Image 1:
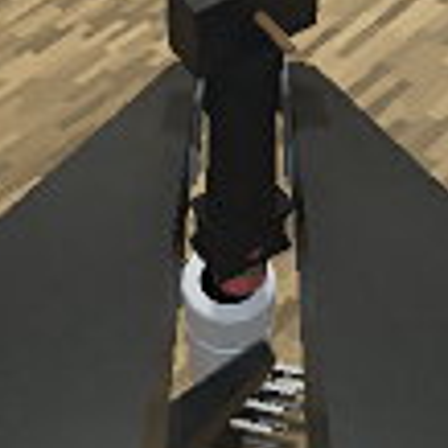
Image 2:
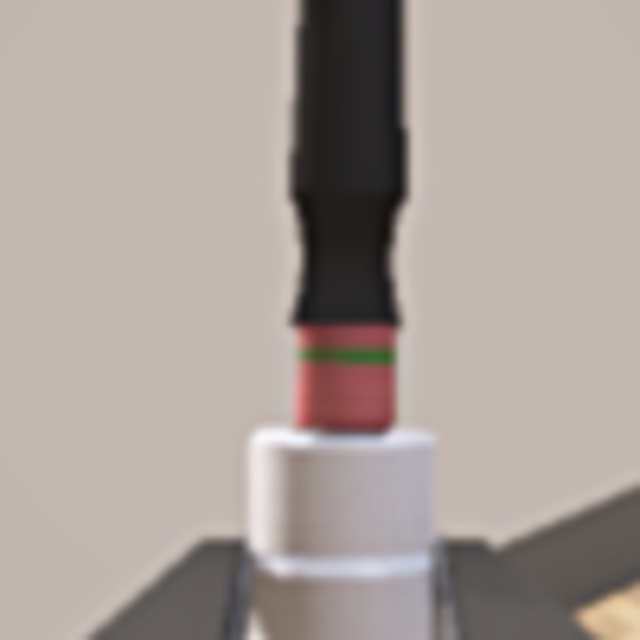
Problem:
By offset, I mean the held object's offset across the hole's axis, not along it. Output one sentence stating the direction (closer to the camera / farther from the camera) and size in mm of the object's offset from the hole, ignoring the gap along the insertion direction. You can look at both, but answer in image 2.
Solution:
The object is 2.0 mm farther from the camera.
